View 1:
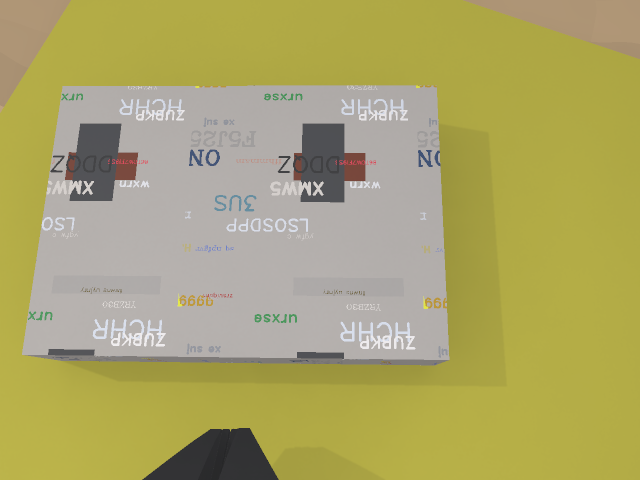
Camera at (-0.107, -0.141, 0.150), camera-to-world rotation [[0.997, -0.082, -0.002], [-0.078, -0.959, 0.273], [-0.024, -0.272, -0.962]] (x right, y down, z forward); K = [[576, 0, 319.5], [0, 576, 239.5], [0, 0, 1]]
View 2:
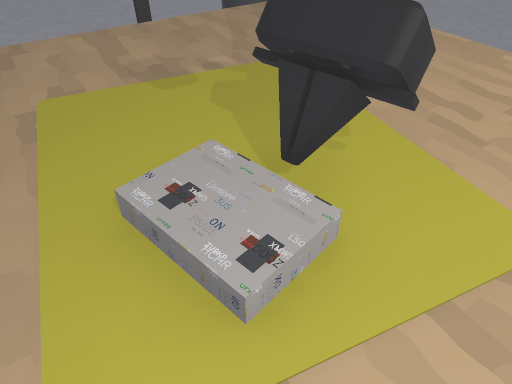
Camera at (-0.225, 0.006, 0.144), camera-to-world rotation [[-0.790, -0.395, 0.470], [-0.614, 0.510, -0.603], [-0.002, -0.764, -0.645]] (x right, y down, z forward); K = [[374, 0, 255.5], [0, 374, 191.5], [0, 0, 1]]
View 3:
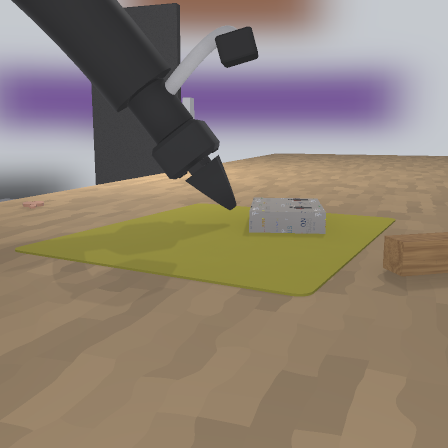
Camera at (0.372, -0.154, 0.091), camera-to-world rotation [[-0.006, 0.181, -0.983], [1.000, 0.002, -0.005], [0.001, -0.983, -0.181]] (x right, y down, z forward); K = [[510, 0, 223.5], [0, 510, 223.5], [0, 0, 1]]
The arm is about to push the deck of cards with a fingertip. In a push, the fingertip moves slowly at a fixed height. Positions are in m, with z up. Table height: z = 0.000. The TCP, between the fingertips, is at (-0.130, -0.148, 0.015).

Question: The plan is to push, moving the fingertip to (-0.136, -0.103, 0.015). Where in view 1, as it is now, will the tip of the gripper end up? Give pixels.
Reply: (202, 248)

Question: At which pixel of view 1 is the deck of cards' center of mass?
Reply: (247, 224)

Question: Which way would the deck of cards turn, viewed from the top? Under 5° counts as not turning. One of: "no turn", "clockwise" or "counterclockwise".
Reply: clockwise

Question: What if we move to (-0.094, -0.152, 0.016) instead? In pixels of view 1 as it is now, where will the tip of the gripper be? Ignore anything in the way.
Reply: (398, 447)

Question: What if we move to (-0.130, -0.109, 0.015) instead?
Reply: (226, 270)

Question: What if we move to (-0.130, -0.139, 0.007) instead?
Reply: (236, 400)

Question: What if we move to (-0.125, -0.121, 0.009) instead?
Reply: (255, 323)
